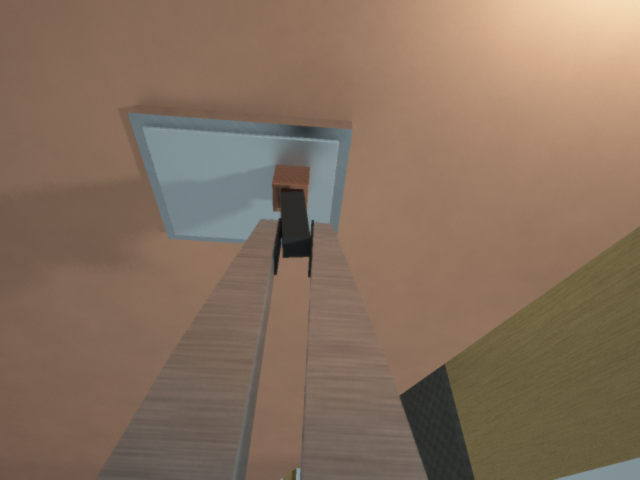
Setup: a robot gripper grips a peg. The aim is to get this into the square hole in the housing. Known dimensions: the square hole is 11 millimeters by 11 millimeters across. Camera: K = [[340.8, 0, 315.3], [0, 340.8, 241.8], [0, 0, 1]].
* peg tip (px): (291, 201)
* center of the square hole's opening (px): (290, 199)
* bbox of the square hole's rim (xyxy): [277, 187, 303, 210]
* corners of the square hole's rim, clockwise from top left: (277, 187), (303, 189), (302, 210), (277, 208)
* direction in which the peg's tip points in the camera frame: [-0.11, -0.69, 0.71]
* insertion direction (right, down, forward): [0.03, -0.69, 0.72]
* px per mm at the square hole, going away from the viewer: 1.9
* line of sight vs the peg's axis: 37.3 deg
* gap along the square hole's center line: 7 mm
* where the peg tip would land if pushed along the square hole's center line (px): (293, 191)
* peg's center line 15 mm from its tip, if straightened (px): (288, 225)
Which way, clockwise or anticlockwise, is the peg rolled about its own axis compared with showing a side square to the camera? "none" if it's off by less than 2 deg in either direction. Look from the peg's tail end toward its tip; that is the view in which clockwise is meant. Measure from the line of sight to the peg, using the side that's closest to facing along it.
clockwise
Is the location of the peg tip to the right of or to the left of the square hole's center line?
right
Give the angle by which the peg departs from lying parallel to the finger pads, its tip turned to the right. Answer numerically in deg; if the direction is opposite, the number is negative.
-7.7
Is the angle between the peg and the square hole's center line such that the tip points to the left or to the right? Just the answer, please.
left
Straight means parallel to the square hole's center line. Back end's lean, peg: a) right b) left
a
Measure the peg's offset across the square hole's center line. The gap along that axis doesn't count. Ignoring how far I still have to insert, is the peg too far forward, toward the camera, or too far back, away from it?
It's too far forward.
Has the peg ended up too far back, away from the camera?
No
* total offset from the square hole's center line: 4 mm
